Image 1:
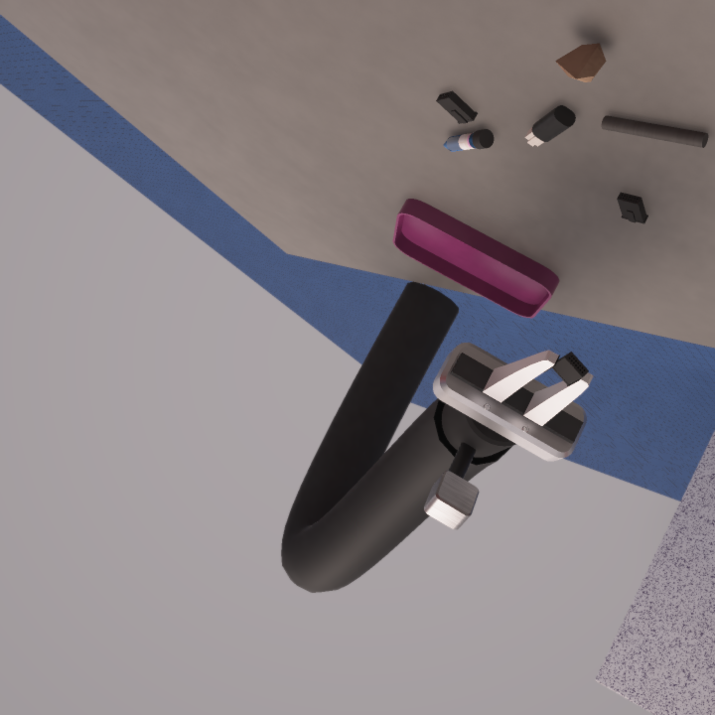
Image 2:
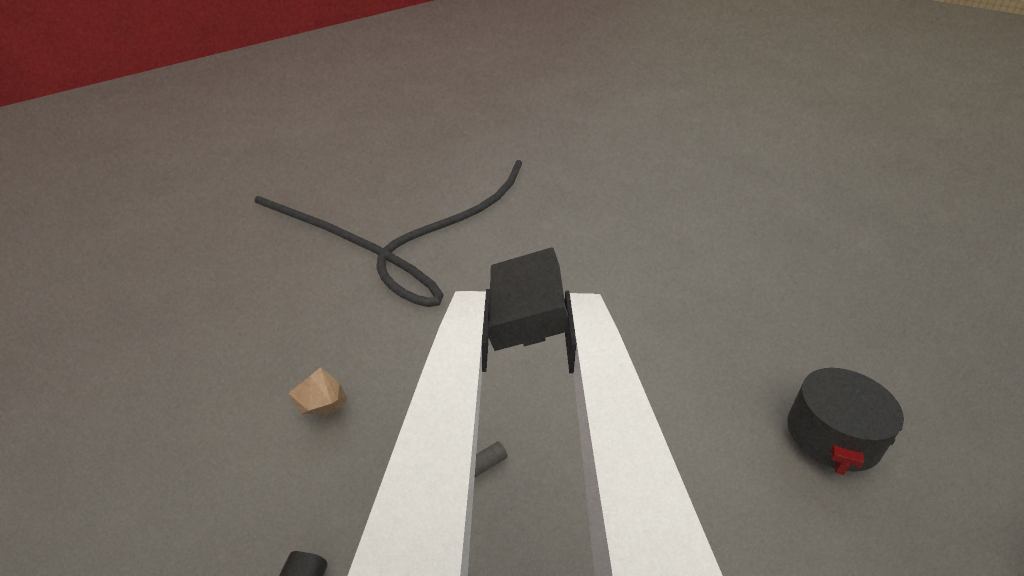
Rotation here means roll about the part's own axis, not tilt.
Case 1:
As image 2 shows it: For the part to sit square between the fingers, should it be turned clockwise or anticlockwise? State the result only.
clockwise

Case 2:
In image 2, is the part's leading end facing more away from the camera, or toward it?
away
